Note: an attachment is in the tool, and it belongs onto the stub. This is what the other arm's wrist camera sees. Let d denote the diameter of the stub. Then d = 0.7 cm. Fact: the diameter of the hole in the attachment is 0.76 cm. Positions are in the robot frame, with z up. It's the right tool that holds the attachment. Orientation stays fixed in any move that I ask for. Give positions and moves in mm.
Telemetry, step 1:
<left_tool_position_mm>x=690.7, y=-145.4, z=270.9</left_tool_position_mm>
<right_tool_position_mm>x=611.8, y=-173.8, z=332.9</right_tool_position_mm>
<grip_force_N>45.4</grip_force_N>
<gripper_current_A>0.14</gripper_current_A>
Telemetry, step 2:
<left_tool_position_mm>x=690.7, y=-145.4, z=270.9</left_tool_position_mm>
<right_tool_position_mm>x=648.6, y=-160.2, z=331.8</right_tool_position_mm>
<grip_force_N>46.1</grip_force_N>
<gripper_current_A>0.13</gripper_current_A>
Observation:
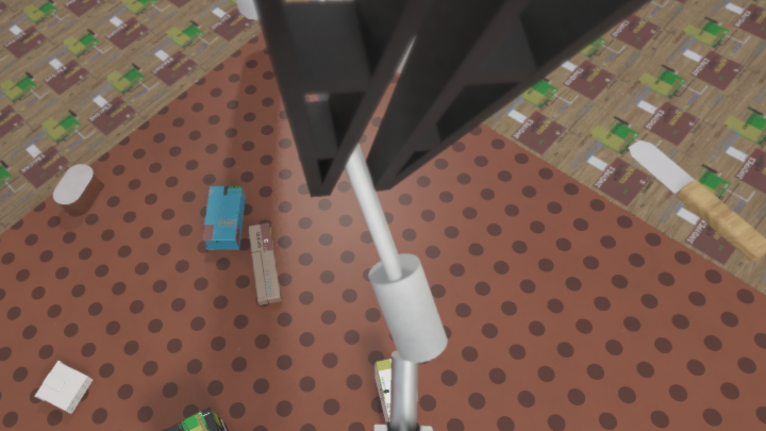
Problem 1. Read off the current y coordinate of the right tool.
-160.2 mm

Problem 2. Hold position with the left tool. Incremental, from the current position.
x=0.0, y=0.0, z=0.0

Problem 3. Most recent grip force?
46.1 N
